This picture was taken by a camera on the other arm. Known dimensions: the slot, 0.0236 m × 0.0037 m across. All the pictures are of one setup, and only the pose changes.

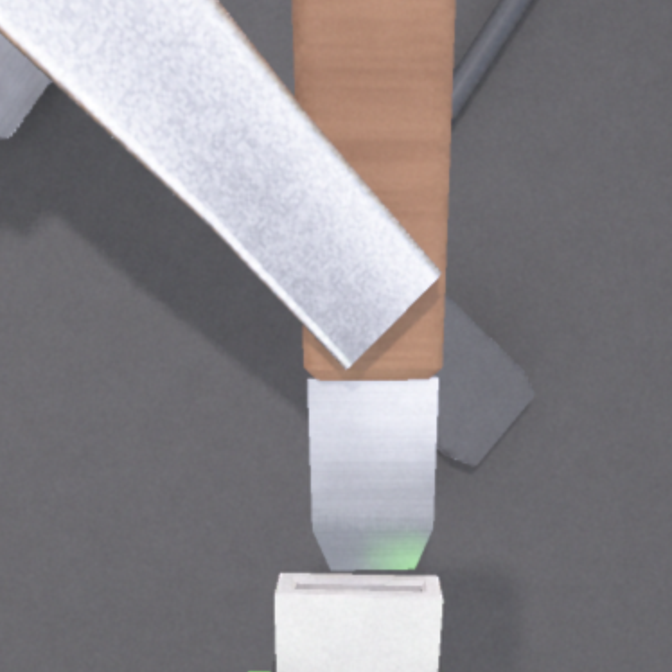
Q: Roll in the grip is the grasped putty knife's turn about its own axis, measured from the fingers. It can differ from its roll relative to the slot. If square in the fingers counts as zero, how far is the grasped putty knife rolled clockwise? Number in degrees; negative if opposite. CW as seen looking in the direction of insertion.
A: -3
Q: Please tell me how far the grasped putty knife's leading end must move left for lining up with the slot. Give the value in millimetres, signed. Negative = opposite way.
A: +2.5
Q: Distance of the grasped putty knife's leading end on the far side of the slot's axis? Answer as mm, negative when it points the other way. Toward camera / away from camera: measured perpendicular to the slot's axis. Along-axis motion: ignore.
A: +0.4
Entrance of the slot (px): (359, 584)
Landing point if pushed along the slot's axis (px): (372, 584)

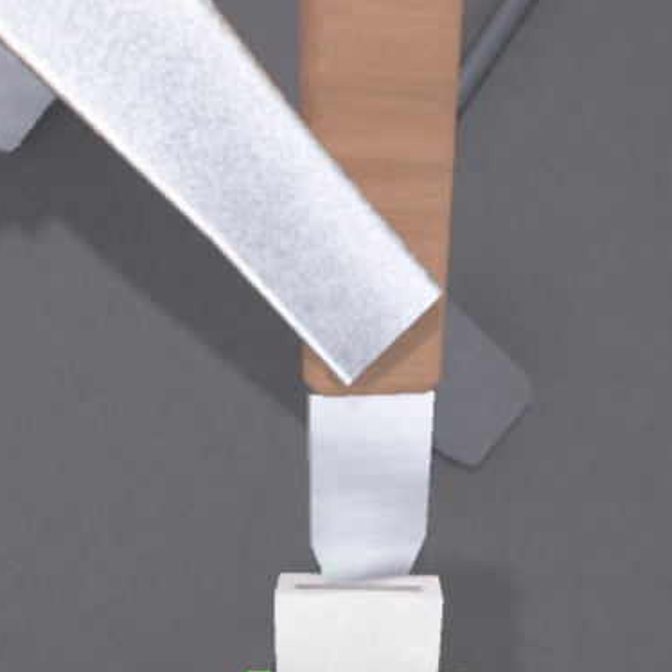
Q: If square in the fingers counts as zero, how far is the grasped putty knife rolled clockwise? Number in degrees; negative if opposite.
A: -18
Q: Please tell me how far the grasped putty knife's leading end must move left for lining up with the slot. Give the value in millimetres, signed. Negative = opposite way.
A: +1.6
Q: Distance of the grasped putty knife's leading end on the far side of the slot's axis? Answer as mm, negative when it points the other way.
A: +1.1
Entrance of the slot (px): (359, 584)
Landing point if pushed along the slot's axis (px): (367, 582)

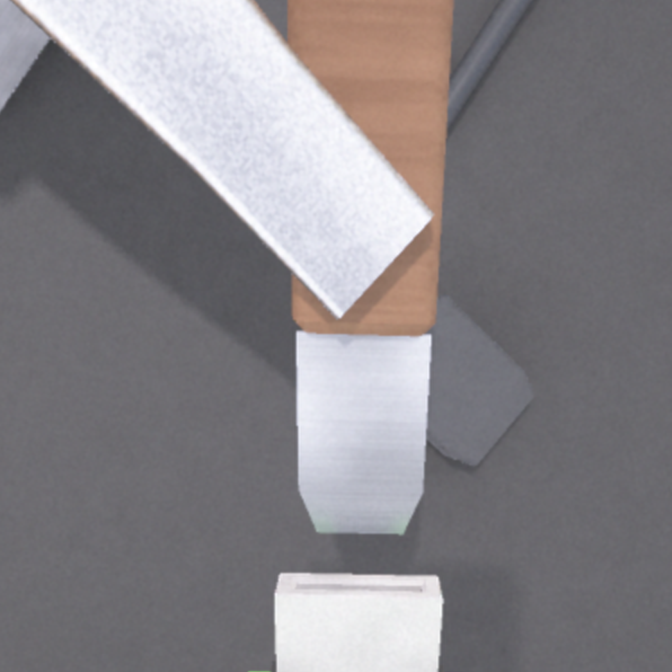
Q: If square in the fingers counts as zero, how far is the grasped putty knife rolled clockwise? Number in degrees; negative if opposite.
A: 0
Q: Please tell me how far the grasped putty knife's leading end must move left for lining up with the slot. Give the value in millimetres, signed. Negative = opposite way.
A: 0.0
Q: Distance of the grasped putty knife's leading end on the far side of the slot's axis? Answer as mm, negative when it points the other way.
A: 0.0
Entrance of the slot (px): (359, 584)
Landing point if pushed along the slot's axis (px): (359, 584)

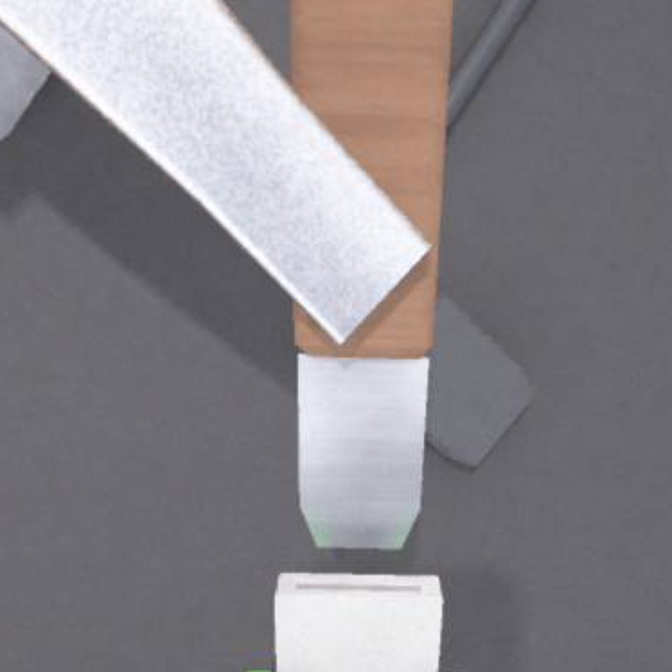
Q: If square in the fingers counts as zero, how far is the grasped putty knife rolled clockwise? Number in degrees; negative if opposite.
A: 0
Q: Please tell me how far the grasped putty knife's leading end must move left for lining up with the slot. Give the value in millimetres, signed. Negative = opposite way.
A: -0.1
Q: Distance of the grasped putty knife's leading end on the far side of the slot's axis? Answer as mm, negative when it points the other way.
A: +3.0
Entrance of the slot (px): (359, 584)
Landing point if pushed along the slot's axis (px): (358, 578)

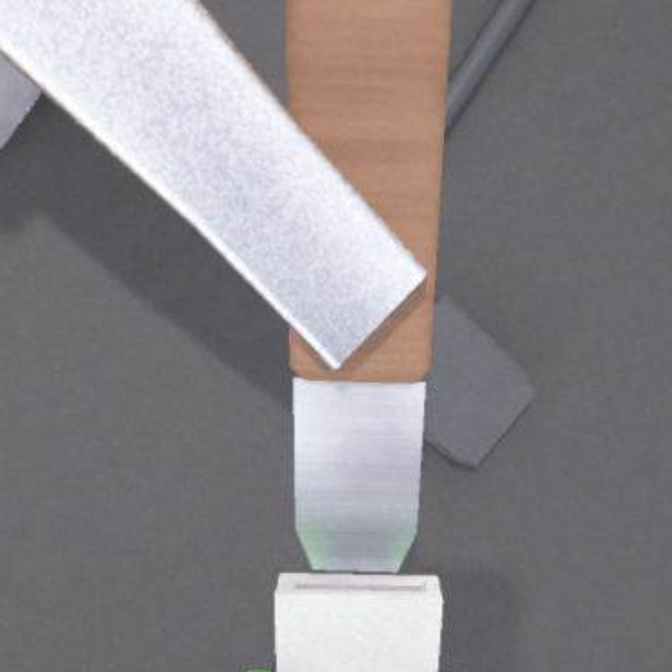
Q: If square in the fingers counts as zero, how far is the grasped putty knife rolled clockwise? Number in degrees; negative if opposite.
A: 0
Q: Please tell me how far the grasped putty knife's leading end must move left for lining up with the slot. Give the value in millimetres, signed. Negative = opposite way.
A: -0.8
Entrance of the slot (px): (359, 584)
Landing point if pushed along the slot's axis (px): (355, 584)

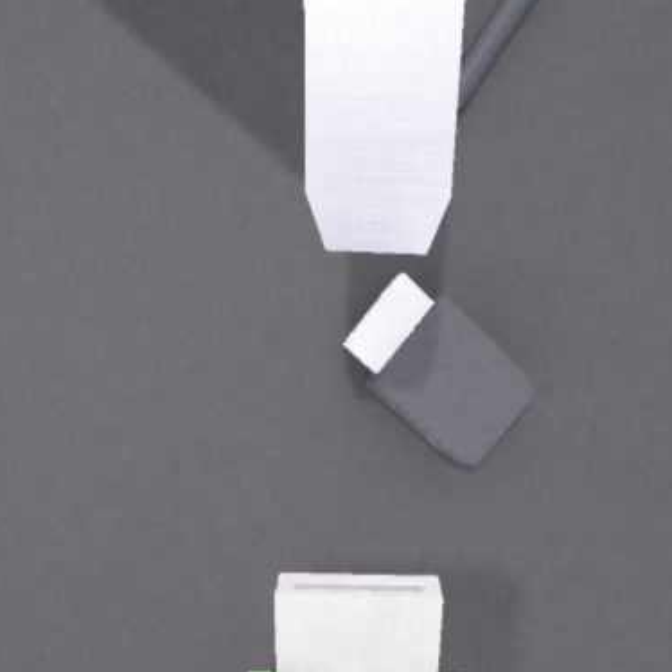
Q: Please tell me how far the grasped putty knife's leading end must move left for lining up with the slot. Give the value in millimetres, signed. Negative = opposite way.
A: +1.7
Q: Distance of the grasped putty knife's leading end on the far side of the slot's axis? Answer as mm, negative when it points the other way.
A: -1.0
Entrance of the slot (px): (359, 584)
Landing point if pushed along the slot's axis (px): (367, 587)

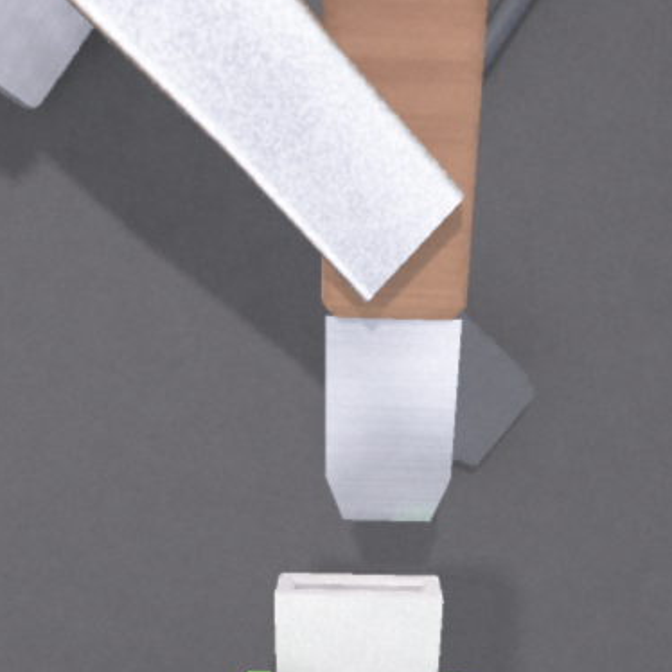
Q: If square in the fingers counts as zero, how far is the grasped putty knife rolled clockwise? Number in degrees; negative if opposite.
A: -3
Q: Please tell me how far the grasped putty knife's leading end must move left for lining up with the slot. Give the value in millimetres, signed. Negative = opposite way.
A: +4.7
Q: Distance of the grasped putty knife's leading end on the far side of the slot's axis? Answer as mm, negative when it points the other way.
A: +0.2
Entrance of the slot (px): (359, 584)
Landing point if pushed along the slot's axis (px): (384, 585)
